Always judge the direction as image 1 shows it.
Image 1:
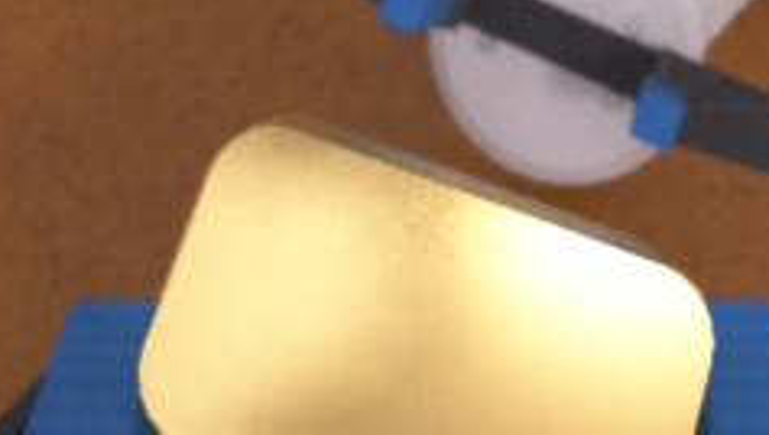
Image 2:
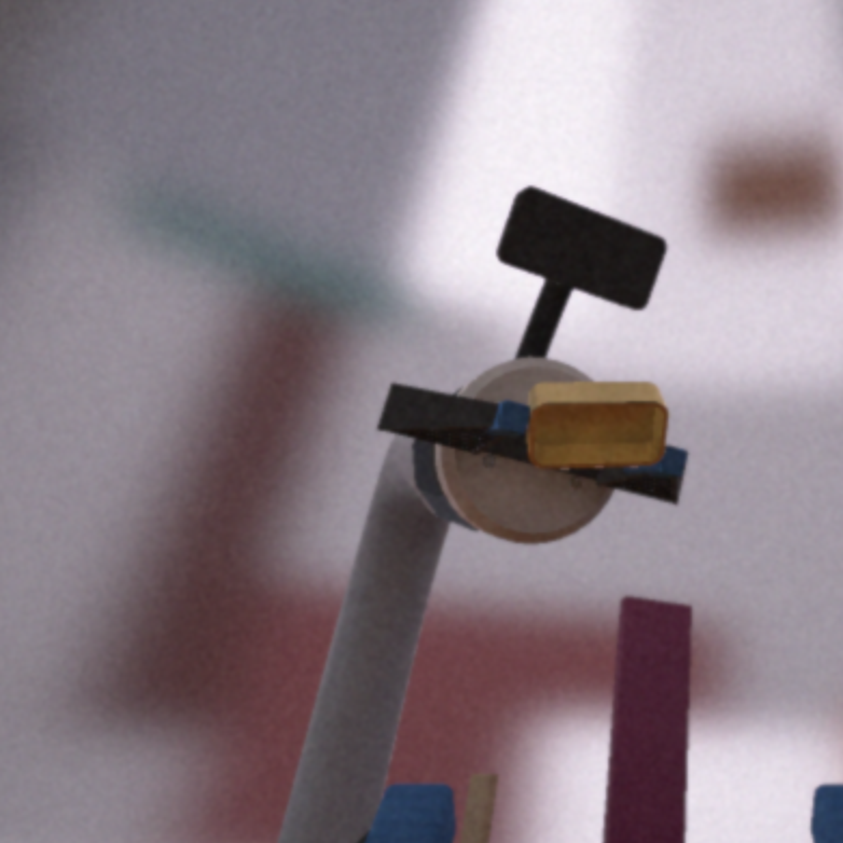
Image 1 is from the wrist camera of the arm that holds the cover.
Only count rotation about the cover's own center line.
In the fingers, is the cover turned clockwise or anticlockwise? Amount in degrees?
clockwise, 18.6°

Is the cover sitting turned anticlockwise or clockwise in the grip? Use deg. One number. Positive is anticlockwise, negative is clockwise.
-18.6
